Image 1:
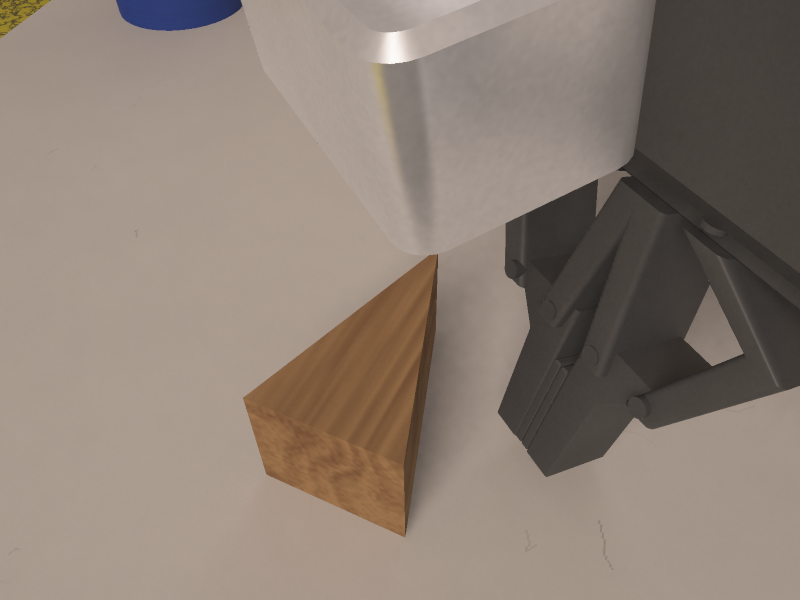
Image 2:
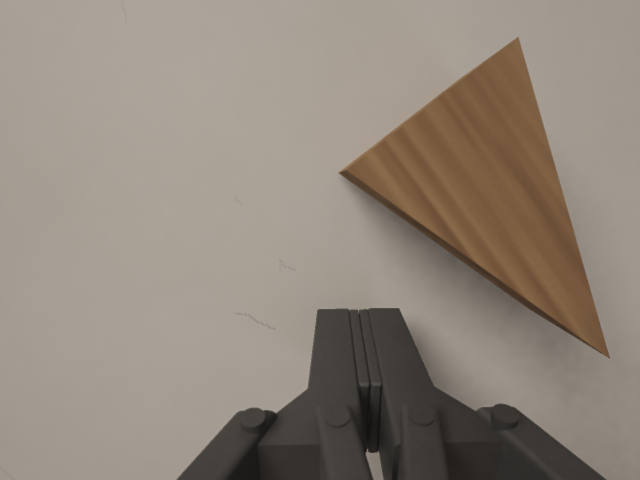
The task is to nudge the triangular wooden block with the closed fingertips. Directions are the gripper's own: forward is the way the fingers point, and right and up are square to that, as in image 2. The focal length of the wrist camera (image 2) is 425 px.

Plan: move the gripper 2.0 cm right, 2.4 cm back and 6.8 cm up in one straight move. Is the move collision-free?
No

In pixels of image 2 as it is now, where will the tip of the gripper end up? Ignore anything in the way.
(502, 81)

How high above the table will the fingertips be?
4.8 cm

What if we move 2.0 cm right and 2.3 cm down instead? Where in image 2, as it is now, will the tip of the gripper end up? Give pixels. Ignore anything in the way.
(422, 402)

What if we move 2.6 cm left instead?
(262, 340)

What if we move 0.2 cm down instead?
(357, 344)
